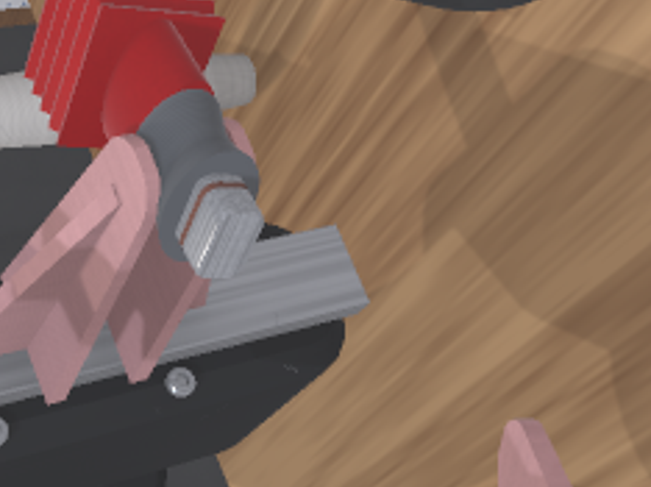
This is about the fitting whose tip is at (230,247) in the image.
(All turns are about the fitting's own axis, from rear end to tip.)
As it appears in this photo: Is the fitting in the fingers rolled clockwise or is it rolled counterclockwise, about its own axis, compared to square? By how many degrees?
clockwise, 9°
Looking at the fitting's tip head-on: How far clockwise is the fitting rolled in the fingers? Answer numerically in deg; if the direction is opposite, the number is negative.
+9
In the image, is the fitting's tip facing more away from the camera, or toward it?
toward
